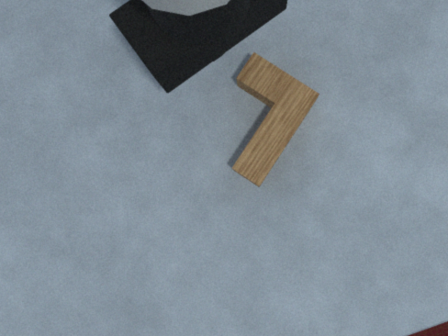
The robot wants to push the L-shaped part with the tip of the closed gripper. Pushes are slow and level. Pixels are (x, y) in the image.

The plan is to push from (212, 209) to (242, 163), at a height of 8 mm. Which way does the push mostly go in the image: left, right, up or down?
up

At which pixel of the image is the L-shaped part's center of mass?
(272, 117)

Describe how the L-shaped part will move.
It slides along with almost no turn.
